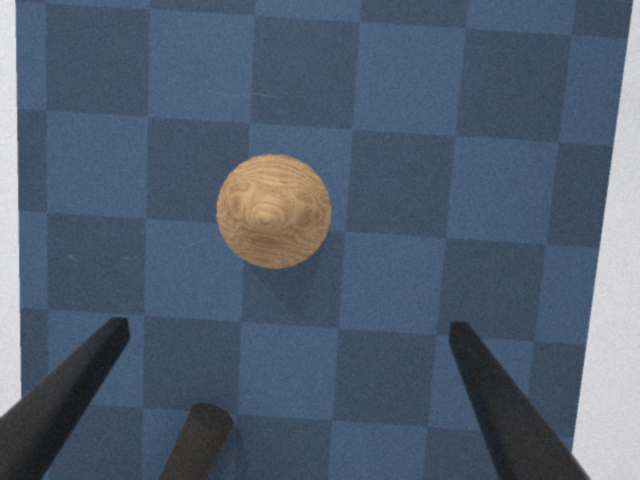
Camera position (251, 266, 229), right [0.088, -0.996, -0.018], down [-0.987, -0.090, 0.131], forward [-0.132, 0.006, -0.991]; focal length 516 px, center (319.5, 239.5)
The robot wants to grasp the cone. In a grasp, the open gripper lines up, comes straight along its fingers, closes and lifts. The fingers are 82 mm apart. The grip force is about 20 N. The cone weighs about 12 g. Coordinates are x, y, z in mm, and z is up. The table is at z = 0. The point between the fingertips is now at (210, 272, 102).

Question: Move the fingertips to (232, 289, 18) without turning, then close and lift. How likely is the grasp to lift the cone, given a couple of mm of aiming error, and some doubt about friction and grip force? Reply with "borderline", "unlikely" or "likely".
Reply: unlikely

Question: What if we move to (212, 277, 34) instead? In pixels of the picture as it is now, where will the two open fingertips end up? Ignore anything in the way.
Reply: (185, 269) and (397, 272)

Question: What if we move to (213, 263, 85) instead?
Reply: (185, 304) and (470, 308)

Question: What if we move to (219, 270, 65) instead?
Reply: (179, 268) and (432, 271)

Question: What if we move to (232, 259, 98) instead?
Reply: (188, 245) and (509, 248)
